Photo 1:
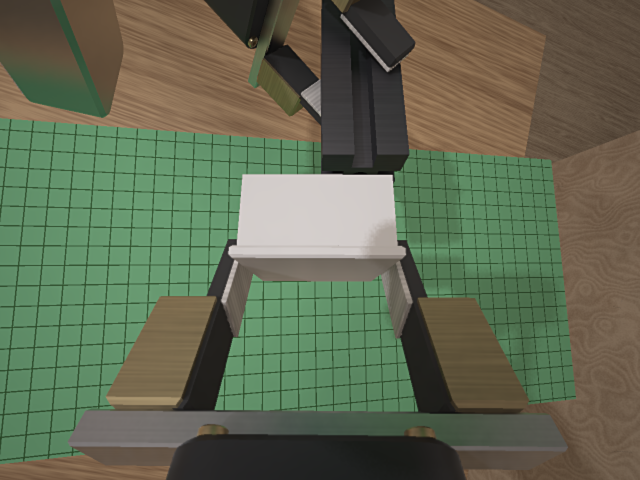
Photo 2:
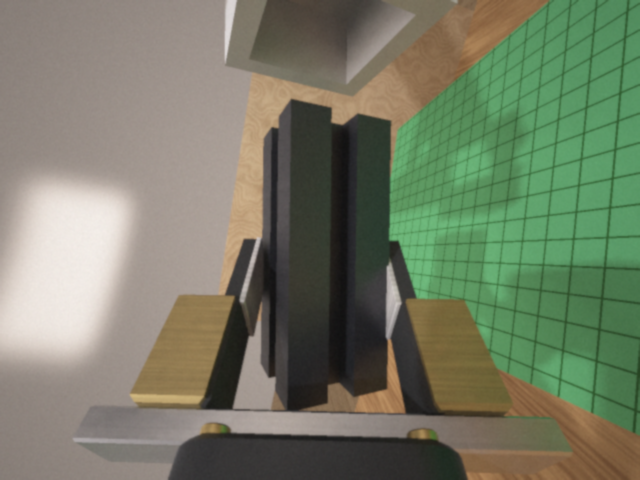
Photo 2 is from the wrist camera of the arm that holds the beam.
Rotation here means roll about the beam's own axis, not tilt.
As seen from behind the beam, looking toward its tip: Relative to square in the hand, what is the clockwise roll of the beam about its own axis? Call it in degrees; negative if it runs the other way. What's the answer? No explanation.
24

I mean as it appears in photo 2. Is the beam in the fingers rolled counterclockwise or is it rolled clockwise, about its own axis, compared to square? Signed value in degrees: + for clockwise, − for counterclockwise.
24

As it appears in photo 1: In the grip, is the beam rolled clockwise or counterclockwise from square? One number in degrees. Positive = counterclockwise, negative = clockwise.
24
